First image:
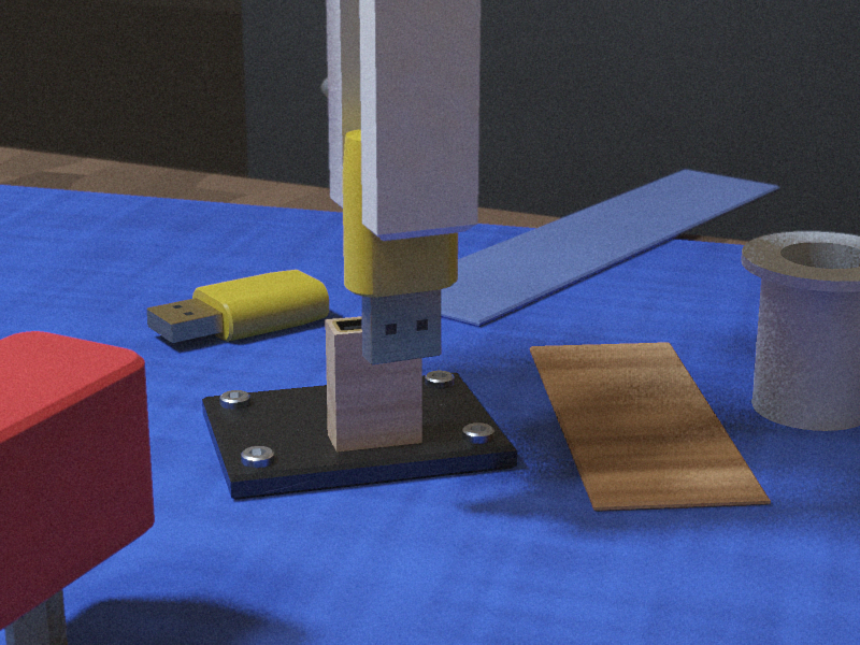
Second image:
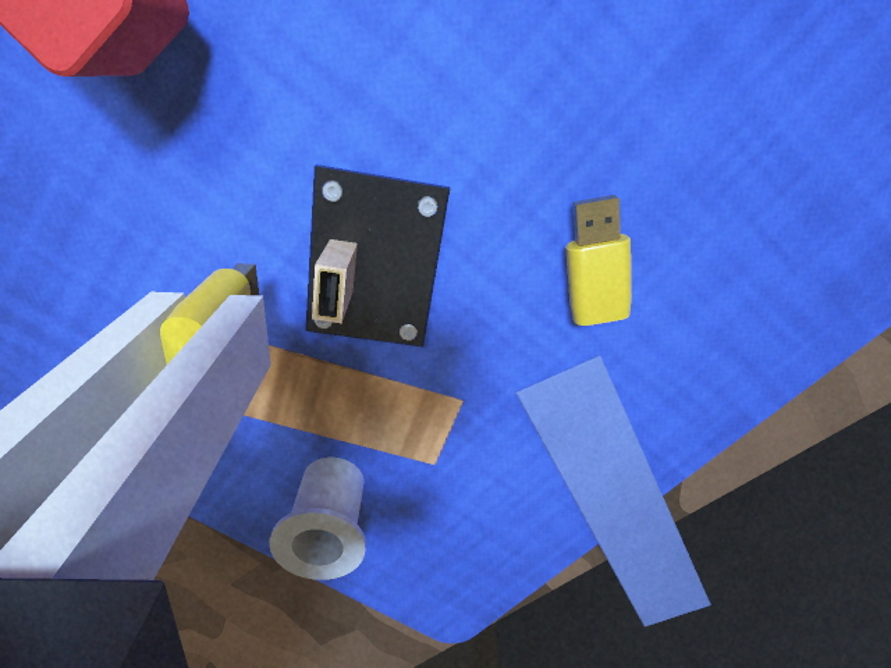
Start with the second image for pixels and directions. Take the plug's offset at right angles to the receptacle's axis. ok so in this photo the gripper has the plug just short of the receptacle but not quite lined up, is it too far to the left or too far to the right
too far to the left

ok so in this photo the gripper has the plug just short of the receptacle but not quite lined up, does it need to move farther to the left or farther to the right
farther to the right

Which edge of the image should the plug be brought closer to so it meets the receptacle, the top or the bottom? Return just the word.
bottom

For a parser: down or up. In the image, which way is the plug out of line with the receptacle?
up

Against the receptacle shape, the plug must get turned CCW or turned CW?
CW

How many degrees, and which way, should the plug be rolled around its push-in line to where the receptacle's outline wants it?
7° clockwise.

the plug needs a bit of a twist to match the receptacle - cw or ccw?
cw
